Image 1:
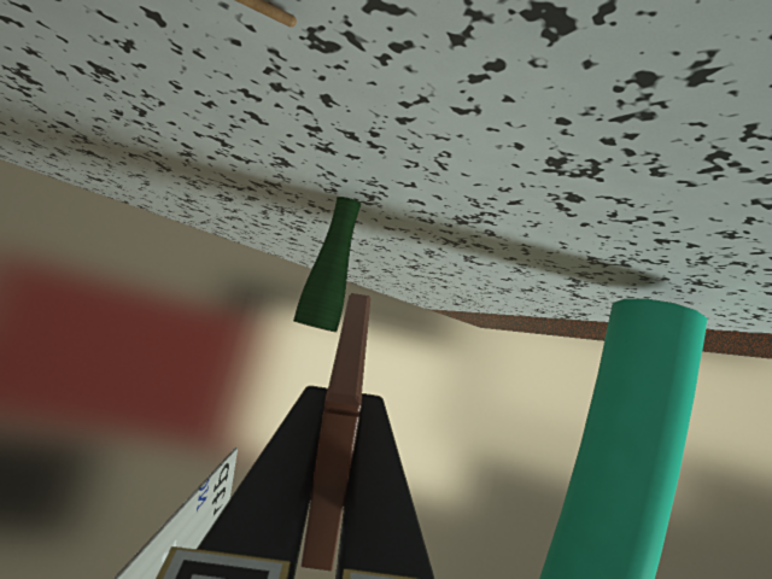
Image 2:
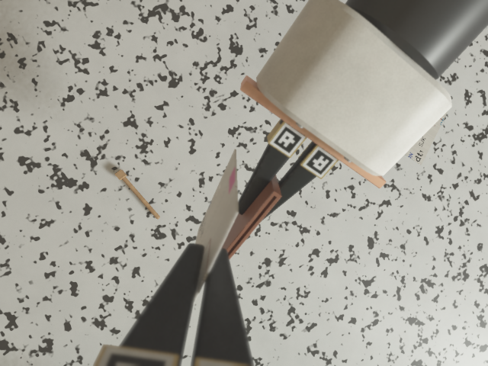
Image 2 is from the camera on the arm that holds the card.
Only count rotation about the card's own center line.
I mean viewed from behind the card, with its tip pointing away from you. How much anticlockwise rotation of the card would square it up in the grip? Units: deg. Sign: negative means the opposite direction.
13
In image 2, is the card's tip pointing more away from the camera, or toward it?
Away
